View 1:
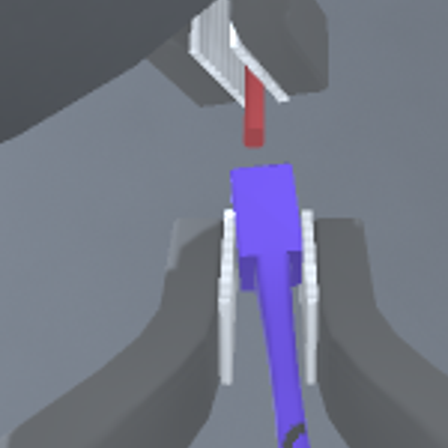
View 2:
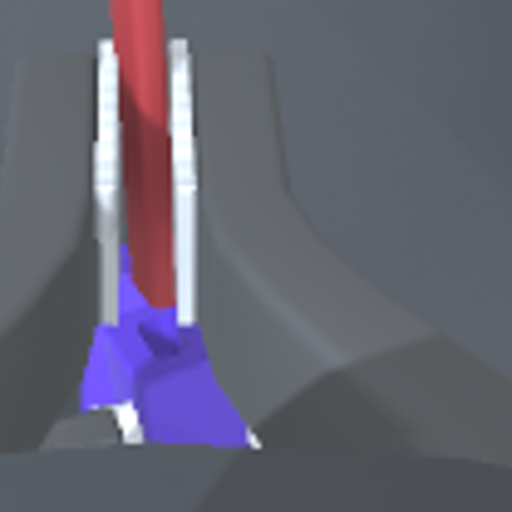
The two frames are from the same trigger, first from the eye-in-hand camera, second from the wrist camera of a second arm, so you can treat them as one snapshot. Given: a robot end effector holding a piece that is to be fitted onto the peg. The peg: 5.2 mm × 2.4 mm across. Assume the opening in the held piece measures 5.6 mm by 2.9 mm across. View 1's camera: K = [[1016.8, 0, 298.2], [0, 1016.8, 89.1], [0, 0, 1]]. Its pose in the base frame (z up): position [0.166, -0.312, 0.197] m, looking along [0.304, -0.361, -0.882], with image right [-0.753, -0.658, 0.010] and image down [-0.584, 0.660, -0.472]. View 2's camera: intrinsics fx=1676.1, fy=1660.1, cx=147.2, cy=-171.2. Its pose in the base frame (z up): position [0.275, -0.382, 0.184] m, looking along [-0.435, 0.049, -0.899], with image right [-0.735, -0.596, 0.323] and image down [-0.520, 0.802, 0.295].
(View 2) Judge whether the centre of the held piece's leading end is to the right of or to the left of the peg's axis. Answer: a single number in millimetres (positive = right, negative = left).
0
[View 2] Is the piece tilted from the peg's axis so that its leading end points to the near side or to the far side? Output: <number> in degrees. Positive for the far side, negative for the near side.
1
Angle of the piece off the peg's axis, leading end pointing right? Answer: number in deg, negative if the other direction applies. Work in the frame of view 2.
-7
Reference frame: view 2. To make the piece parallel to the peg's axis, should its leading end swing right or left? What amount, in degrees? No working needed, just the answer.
Right, 7°
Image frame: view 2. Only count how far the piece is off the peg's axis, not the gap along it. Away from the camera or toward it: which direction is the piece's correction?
Toward the camera.
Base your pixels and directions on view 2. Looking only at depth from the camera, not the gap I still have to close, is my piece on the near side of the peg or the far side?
It's on the far side.
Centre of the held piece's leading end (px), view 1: (261, 184)
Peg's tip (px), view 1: (254, 138)
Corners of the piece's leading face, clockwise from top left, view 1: (229, 167), (291, 161), (290, 200), (232, 207)
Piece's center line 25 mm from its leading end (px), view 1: (286, 390)
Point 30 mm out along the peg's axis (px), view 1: (251, 388)
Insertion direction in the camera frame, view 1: [-0.01, -0.86, 0.51]
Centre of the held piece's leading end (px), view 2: (162, 336)
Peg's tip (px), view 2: (155, 289)
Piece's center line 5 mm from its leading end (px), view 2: (174, 392)
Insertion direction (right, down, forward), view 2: [-0.06, -0.95, -0.29]
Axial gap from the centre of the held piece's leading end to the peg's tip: 5 mm
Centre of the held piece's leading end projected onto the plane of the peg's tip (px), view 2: (158, 273)
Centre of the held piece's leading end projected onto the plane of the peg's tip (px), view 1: (261, 145)
